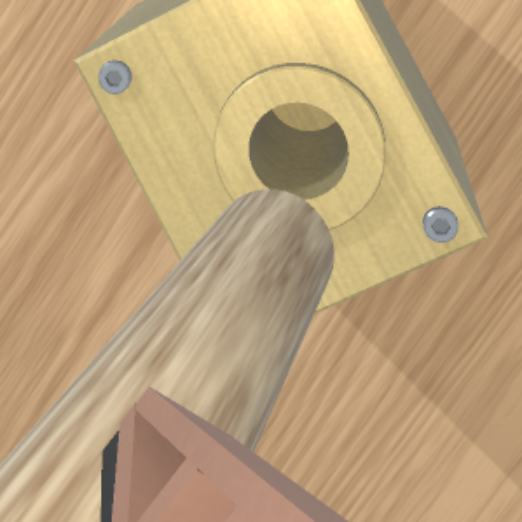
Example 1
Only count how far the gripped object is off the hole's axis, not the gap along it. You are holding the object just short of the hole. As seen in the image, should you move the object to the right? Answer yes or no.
Yes
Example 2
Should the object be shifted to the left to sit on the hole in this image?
No
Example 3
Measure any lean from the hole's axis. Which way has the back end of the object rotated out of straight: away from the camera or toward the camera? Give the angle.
Toward the camera, 3°
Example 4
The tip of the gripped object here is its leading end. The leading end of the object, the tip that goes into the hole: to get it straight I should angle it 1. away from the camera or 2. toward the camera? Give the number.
2
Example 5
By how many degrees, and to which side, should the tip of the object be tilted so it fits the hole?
7° to the left
